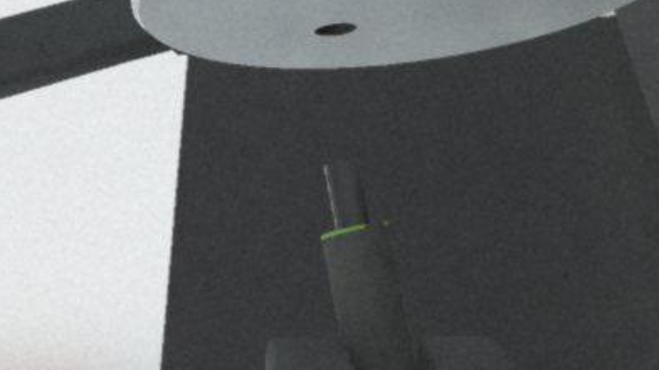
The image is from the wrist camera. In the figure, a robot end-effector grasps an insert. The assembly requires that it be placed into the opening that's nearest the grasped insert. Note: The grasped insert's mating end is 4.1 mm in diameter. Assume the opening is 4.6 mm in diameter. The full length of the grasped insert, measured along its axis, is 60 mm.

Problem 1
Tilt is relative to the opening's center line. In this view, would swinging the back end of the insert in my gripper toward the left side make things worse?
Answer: No
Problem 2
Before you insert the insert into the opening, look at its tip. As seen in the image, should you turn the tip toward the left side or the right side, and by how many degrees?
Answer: The right side, 8 degrees
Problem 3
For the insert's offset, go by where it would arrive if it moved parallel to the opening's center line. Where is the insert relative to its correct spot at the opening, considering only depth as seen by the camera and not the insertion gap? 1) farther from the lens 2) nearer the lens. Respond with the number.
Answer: 1
